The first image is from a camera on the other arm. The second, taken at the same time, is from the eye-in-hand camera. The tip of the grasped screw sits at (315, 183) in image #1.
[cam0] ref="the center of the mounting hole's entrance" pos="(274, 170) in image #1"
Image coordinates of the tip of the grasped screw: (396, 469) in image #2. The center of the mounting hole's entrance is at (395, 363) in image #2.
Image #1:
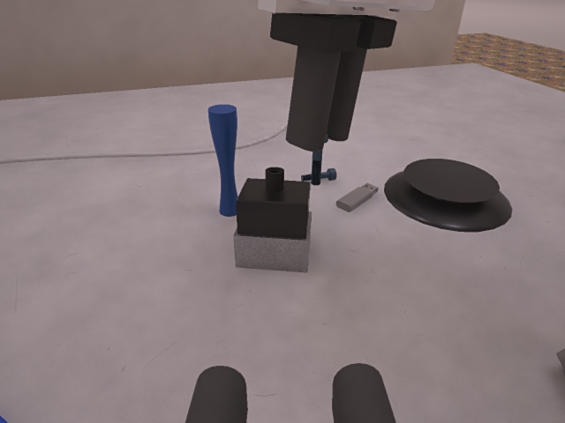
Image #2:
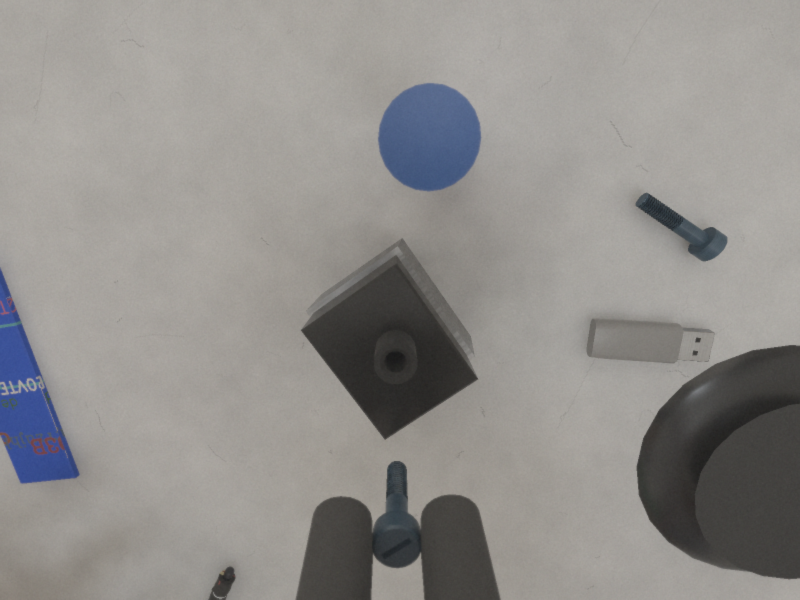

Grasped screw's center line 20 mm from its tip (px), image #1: (317, 152)
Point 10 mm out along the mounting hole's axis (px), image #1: (274, 155)
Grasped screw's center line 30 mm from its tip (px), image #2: (396, 540)
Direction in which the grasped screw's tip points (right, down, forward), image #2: [0.01, -0.20, 0.98]
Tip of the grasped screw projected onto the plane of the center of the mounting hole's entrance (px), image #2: (396, 469)
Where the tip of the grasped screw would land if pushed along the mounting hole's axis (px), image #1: (315, 184)
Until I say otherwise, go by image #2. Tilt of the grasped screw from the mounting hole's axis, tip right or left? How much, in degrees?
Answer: 0°
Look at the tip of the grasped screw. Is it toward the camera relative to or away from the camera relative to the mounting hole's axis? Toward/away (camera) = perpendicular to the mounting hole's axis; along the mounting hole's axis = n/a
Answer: Away
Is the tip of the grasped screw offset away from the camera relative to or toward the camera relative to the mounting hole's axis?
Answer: Away
